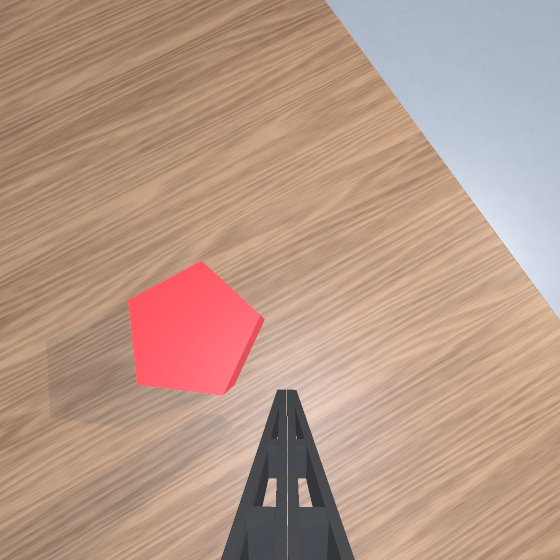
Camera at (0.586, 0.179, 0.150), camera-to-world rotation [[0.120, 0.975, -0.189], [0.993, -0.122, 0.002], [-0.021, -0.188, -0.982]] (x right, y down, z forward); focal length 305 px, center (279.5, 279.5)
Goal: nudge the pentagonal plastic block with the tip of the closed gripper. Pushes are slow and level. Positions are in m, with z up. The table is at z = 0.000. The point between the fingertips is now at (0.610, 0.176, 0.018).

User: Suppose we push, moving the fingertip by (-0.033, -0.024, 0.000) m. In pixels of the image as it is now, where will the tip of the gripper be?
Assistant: (222, 325)

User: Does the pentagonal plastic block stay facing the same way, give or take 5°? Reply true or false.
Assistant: false
